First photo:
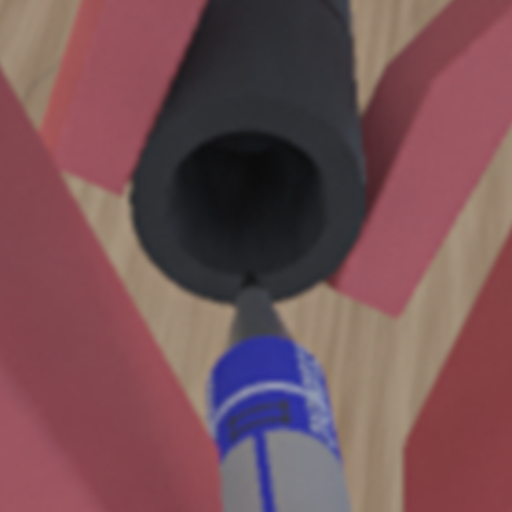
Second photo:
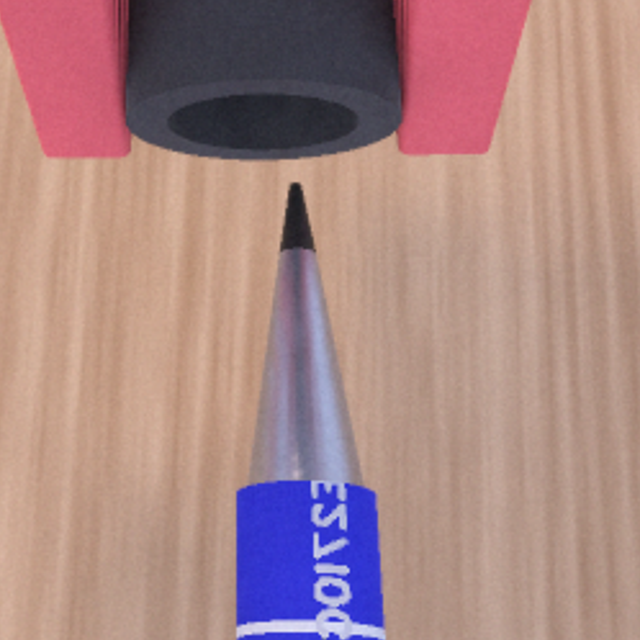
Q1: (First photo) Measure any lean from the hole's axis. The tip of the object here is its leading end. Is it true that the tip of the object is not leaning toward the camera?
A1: Yes

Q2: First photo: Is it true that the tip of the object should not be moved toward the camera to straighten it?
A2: No

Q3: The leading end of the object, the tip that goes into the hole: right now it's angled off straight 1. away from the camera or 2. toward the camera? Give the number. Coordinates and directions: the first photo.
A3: 1

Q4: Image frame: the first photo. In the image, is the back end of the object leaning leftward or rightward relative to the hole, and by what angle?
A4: Rightward, 4°

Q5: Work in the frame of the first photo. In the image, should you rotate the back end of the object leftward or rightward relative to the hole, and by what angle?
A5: Leftward, 4°

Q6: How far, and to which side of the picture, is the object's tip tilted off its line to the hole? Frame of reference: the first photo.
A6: 4° to the left

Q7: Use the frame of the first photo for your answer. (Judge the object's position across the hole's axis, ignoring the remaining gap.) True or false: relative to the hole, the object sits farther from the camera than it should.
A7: True

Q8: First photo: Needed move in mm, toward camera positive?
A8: 5.6 mm

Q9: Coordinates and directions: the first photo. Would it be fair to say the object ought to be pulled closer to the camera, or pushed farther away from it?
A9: pulled
